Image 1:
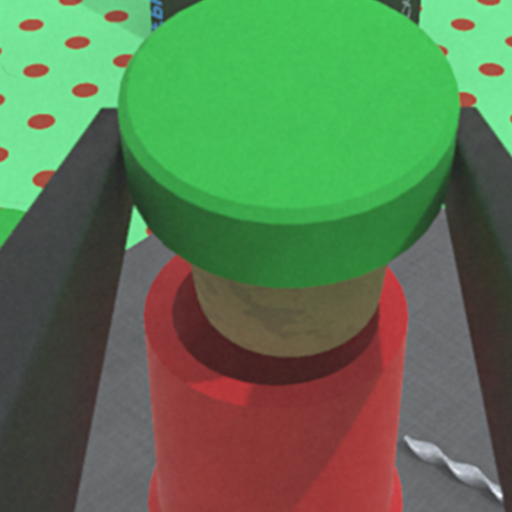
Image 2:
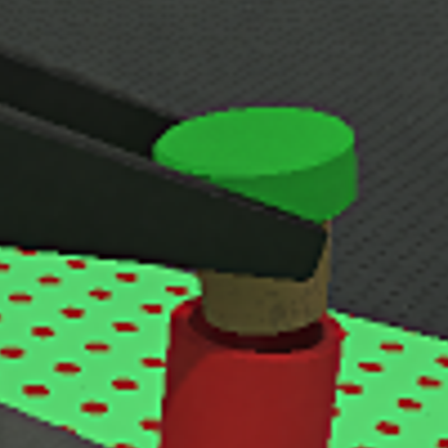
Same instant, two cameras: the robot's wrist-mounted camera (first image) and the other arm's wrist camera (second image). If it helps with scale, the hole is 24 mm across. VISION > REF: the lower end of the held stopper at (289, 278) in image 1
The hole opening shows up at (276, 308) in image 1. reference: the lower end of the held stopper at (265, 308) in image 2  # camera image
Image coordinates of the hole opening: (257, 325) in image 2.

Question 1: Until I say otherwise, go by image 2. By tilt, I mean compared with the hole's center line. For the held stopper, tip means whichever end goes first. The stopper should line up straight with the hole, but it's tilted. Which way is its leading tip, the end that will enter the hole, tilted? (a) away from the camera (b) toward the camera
a

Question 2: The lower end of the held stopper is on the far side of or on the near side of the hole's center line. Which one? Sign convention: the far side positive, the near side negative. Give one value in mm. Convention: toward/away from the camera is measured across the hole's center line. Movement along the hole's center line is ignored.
-1.3

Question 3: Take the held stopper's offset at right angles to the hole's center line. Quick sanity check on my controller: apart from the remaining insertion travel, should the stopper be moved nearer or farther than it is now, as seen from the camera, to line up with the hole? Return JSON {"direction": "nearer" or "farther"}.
{"direction": "farther"}

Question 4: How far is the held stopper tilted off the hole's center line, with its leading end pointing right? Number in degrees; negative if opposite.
9.9

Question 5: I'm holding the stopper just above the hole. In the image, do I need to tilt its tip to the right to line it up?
No
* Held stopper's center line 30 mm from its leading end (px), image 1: (288, 90)
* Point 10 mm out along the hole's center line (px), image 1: (276, 242)
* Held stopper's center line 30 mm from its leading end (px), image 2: (253, 140)
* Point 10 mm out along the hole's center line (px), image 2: (263, 271)
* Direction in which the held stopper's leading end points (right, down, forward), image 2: [0.07, 0.88, 0.47]
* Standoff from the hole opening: 3.8 mm
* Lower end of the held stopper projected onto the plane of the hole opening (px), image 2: (263, 328)
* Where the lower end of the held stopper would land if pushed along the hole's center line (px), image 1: (289, 303)
